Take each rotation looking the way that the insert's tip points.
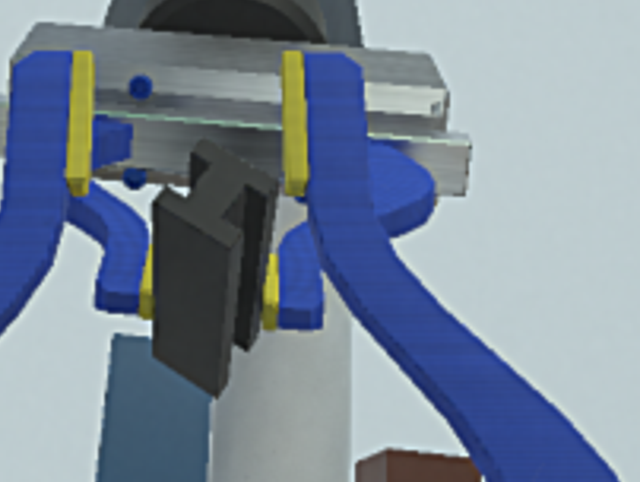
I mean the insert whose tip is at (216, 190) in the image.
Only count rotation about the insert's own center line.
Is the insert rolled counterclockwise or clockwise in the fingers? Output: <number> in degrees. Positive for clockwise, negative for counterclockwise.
-29
